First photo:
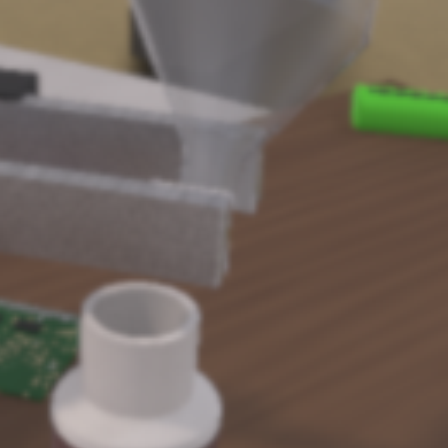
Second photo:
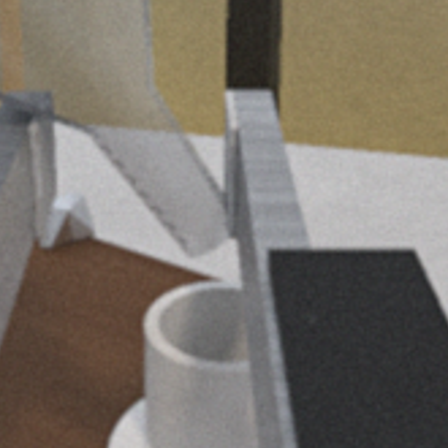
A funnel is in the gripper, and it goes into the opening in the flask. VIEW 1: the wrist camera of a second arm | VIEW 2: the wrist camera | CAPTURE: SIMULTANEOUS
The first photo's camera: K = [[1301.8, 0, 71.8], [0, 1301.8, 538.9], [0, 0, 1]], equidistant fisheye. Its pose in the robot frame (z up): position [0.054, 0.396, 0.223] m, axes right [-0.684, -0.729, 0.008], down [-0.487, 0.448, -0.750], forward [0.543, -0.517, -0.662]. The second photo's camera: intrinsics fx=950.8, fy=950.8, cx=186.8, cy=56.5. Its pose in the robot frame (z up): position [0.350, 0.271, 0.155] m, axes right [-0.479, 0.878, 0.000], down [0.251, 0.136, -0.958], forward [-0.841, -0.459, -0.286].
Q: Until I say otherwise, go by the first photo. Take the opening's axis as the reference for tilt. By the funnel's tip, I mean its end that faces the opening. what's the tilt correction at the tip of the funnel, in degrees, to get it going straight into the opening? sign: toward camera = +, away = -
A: -33°

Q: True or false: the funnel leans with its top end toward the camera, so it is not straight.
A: False

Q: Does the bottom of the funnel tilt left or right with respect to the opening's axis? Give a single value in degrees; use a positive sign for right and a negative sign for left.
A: -10

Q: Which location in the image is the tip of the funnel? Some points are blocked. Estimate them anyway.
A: (187,275)

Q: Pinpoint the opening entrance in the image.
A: (140,312)

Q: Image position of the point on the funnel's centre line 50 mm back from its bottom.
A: (236,62)

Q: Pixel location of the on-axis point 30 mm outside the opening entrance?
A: (145,194)

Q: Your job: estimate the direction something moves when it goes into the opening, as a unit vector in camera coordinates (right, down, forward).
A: [-0.01, 0.75, 0.66]

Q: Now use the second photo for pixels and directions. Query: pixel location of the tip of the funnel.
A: (213,235)

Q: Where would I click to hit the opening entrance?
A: (225,322)

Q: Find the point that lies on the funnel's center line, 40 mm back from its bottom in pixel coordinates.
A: (75,47)

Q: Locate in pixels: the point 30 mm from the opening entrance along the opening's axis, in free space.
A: (227,152)

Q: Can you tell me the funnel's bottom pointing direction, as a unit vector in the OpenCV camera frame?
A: [0.56, 0.80, 0.19]

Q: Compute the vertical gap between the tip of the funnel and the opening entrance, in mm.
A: 10.7 mm

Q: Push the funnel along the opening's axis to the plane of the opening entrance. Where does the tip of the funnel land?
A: (212,291)

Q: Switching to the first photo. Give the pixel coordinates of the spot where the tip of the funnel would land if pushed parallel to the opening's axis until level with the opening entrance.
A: (184,315)

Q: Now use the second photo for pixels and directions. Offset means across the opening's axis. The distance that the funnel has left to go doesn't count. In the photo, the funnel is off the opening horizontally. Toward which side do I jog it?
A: The right side
